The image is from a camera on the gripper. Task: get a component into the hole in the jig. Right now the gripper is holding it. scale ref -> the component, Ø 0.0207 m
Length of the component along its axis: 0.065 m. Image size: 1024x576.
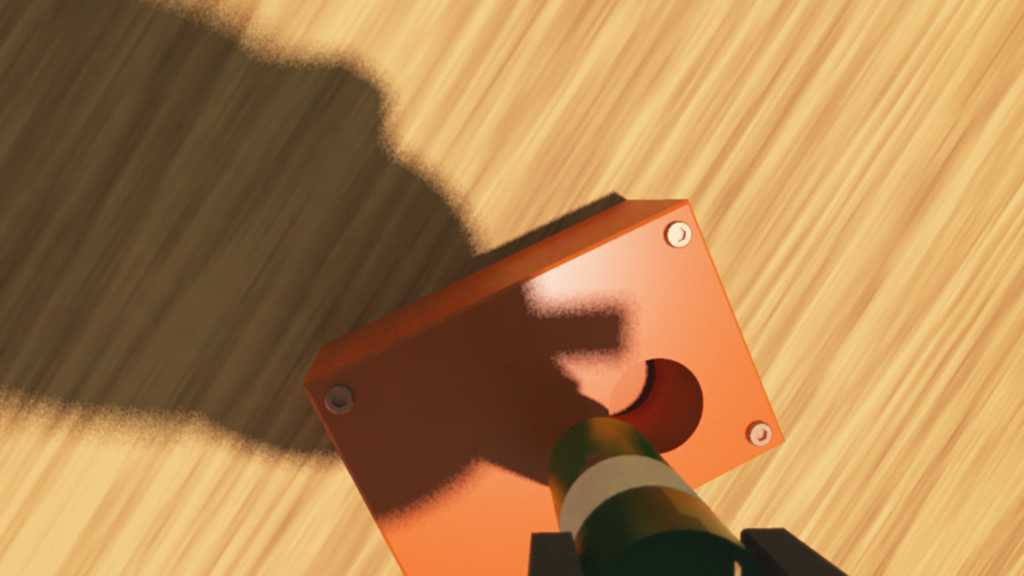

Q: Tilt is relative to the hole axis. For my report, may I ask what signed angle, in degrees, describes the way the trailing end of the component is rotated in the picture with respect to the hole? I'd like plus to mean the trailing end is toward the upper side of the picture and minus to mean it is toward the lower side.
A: +7°
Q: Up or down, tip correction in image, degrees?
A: Up 7°
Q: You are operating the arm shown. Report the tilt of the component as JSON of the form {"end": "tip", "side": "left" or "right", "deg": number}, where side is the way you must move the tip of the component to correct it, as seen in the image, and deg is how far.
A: {"end": "tip", "side": "left", "deg": 9}
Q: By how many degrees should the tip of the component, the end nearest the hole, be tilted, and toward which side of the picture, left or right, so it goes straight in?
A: 9° to the left
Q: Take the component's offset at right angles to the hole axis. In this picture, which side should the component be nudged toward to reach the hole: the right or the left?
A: It should be nudged toward the right.
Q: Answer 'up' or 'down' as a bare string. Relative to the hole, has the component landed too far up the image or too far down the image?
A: down
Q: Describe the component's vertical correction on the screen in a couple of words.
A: Move it up
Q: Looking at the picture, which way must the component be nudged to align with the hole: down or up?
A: Up
